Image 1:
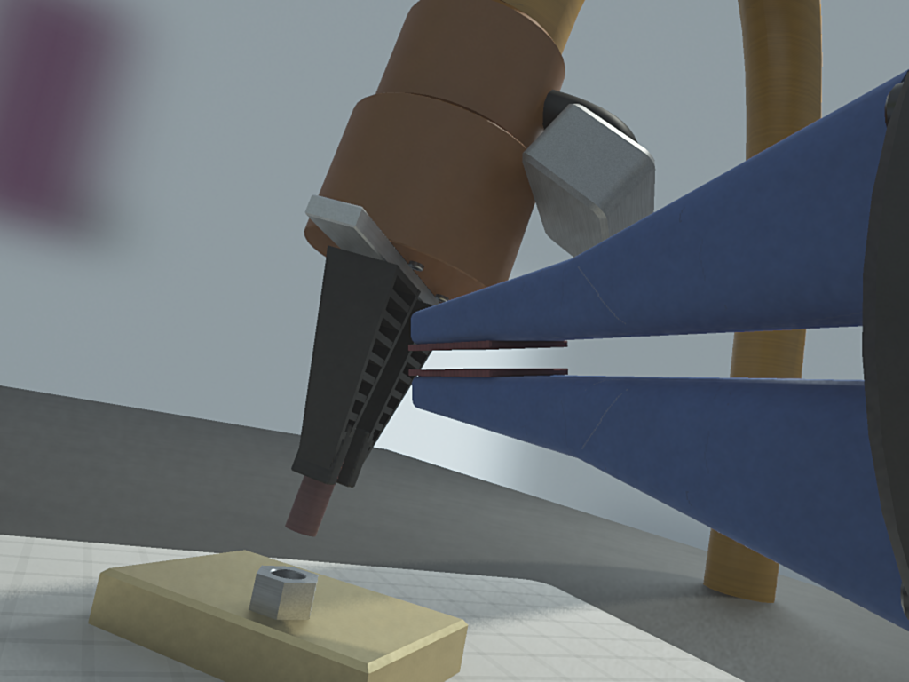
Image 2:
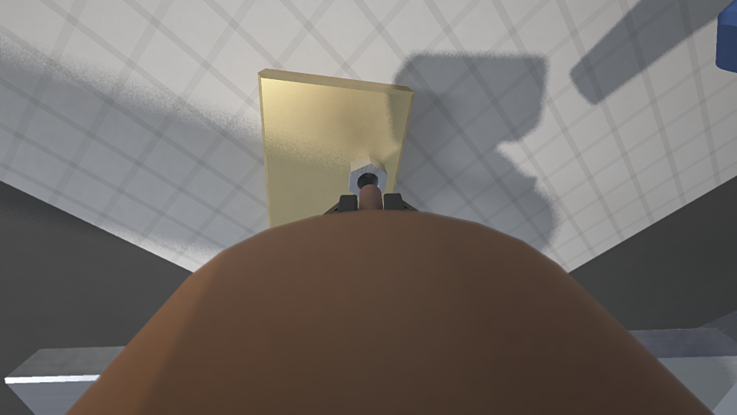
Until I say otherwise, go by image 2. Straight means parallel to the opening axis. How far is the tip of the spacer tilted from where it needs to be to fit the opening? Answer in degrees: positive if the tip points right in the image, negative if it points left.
+4°
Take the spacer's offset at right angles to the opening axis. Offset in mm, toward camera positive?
0.9 mm
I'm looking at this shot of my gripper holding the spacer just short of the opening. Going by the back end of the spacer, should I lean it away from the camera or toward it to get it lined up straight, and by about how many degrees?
Away from the camera, 8°
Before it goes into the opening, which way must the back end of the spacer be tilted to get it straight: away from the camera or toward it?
The back end must be tilted 8° away from the camera.
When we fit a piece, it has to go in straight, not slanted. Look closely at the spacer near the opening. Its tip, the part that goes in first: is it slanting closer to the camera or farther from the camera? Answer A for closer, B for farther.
B
